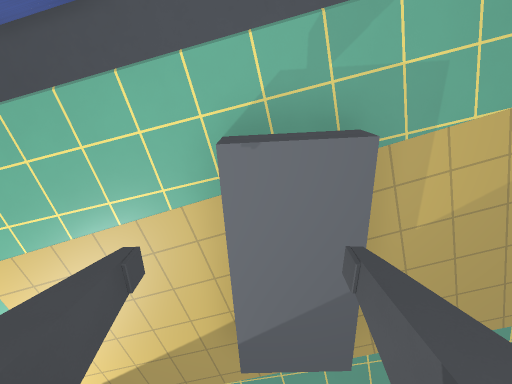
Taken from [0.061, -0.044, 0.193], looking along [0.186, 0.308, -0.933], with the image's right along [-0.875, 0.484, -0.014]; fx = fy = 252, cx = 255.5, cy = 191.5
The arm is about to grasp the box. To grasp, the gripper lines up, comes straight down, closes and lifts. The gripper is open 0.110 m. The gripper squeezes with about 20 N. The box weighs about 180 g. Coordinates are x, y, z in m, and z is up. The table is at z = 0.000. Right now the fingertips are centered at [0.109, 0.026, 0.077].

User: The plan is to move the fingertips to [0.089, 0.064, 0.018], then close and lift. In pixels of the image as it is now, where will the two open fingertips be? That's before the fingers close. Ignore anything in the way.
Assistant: [224, 239] and [362, 239]

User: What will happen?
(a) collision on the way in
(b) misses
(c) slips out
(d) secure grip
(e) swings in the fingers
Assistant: d

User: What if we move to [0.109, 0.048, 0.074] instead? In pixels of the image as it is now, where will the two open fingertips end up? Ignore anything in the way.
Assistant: [168, 283] and [355, 283]

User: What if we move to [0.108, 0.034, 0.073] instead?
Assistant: [156, 264] and [348, 264]

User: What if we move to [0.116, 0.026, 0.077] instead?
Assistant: [133, 264] and [332, 264]

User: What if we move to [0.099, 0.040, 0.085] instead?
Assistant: [168, 280] and [377, 280]
